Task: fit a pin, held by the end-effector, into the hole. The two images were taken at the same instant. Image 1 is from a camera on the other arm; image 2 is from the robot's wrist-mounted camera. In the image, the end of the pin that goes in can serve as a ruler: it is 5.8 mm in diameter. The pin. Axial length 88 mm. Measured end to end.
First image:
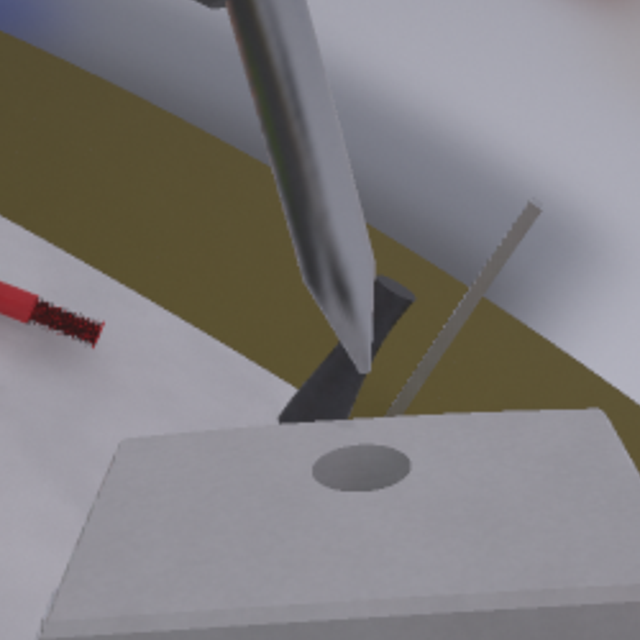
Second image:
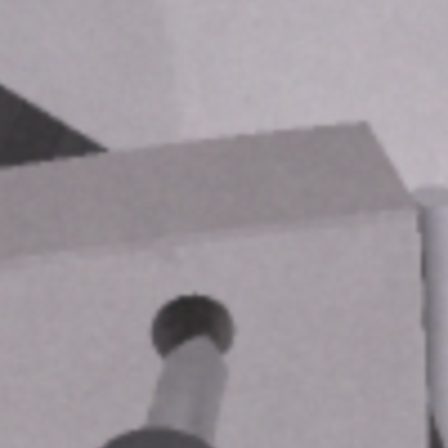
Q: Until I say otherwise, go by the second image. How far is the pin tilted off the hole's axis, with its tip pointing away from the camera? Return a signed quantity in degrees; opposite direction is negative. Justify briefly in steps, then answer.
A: Tip at [204, 336]
20 mm back along its center line: [181, 425]
If it were straight, that would be at [227, 441]
The difference has a component of 22.1 px nearer to the camera
At about 10.47 px/mm, that's 22.1 / 10.47 = 2.1 mm
Its back end leans asin(2.1 / 20) = 6° that way, so its tip points further from the camera
=> 6

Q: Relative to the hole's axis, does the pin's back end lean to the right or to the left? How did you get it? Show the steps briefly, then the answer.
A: Tip at [204, 336]
20 mm back along its center line: [181, 425]
If it were straight, that would be at [227, 441]
The difference has a component of 42.2 px to the left
At about 12.12 px/mm, that's 42.2 / 12.12 = 3.5 mm
Its back end leans asin(3.5 / 20) = 10° that way, so its tip points to the right
=> Left

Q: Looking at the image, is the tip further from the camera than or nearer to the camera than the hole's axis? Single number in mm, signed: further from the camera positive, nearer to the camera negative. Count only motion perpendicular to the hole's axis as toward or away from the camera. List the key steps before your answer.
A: The second image: tip at [204, 336], hole at [192, 332]
The first image: tip at [365, 372], hole at [361, 467]
Let g be the gap along the axis, d the offset away from the second image's camera, and s the offset to the right in the second image
s ≈ 1.0 mm
In the second image it looks 0.7 mm out along the axis: 0.44 g + 0.9 d - 0.01 s = 0.7
In the first image it looks 7.8 mm out along the axis: 0.88 g - 0.48 d + 0.03 s = 7.8
Solving: g = 7.3 mm, d = -2.8 mm
=> -2.8

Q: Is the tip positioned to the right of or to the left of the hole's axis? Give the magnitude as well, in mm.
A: 1.0 mm right
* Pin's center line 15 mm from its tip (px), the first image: [318, 195]
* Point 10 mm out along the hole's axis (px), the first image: [354, 354]
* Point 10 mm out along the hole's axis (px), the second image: [202, 378]
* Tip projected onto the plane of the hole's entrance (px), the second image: [197, 304]
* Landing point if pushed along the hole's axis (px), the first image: [370, 450]
